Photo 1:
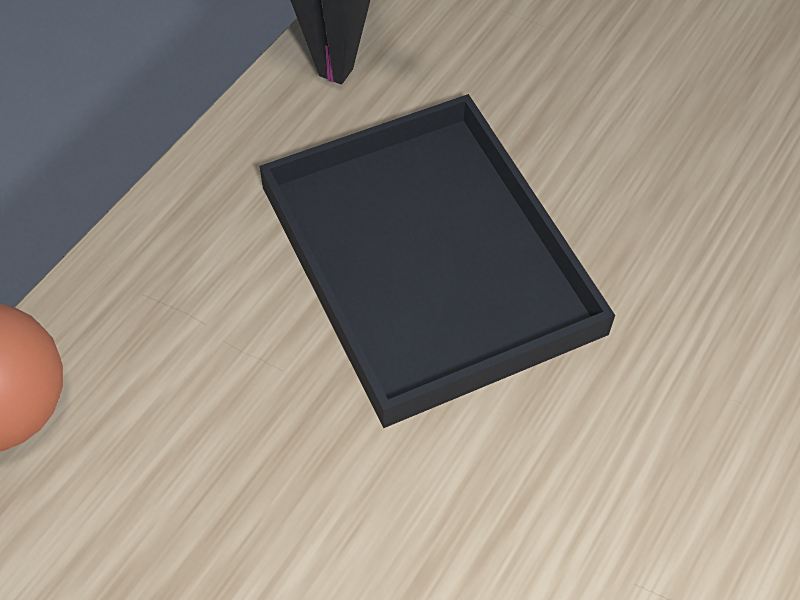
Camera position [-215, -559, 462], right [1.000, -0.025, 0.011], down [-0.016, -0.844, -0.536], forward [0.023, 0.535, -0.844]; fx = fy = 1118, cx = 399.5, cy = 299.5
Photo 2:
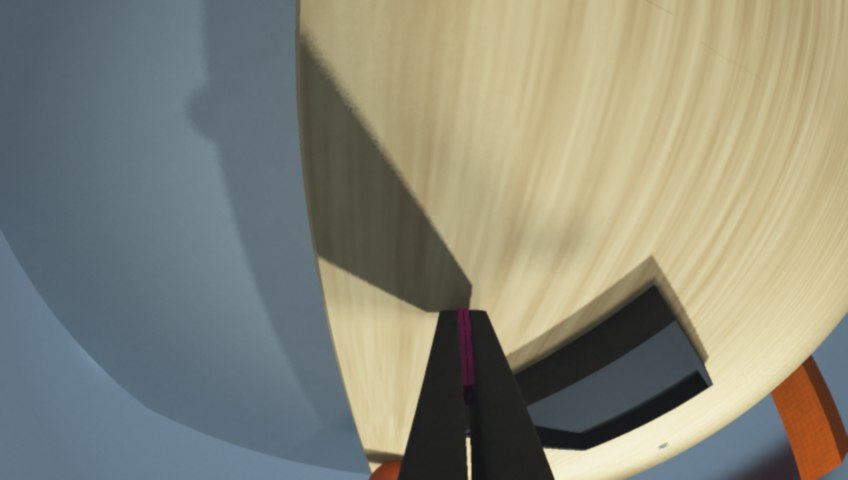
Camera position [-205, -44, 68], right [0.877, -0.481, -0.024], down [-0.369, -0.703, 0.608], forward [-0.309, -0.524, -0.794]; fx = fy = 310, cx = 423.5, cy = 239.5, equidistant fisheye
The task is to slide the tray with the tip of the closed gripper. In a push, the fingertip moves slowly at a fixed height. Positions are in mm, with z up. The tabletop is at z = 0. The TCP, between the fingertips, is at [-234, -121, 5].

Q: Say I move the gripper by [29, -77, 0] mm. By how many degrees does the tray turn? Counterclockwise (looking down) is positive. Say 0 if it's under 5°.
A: 0

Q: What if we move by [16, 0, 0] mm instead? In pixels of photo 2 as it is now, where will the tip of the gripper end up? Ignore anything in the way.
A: [506, 305]
